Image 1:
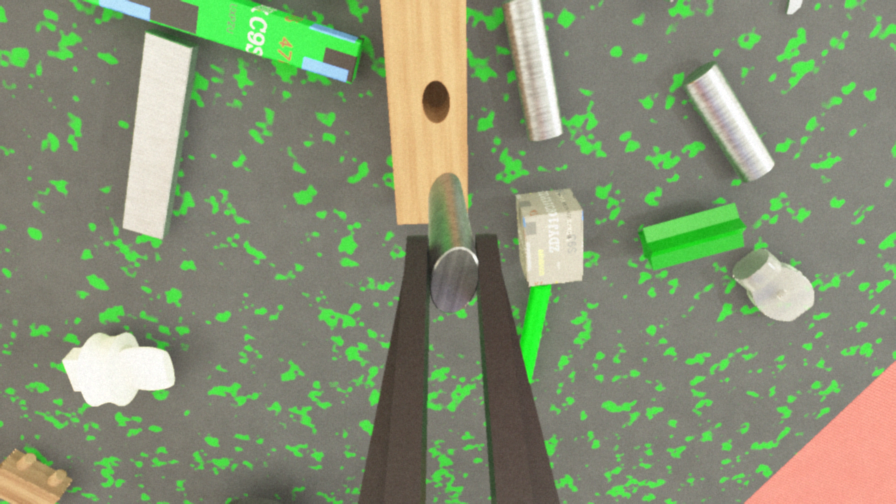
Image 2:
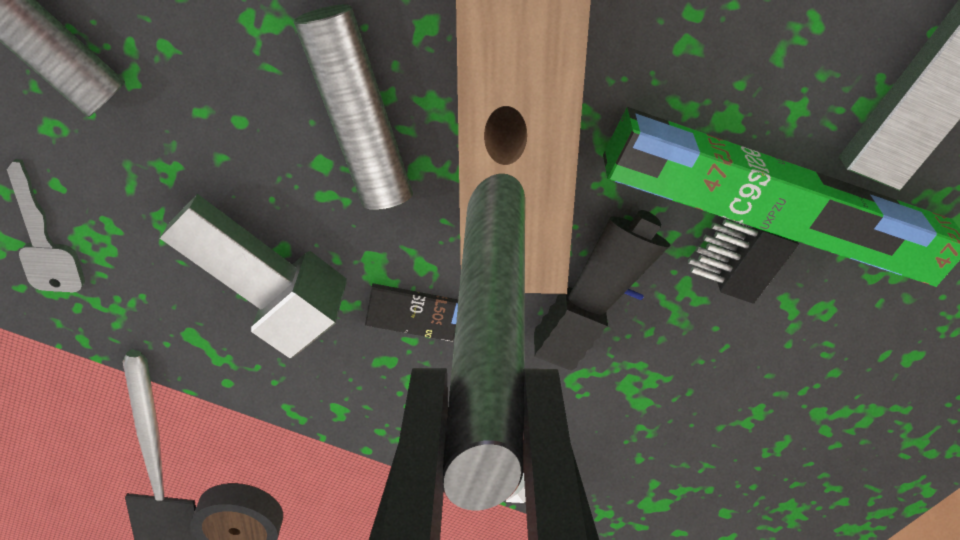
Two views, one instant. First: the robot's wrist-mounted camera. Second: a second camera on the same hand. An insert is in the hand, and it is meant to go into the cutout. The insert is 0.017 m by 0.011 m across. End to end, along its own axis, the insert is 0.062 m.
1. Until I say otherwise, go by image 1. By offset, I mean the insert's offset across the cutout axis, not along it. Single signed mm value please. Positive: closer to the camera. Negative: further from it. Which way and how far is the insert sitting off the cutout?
-16
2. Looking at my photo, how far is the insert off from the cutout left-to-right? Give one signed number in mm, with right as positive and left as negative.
+1 mm
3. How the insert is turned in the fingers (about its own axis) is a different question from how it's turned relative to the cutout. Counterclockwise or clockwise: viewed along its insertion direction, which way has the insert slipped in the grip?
It has slipped clockwise in the grip.
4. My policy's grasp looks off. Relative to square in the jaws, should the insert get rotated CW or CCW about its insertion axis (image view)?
CCW
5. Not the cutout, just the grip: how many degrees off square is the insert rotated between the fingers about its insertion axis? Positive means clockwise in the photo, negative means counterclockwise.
14°
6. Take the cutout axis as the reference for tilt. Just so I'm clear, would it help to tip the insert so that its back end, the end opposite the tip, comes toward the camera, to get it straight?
No
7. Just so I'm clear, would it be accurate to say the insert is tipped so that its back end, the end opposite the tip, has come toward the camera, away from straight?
Yes
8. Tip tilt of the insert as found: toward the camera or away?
As found, the tip is tilted 5° away from the camera.
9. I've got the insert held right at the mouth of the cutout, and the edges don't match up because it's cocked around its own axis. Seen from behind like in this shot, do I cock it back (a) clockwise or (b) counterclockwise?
b
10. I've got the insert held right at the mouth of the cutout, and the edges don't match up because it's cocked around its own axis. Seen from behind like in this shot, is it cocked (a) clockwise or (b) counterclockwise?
a
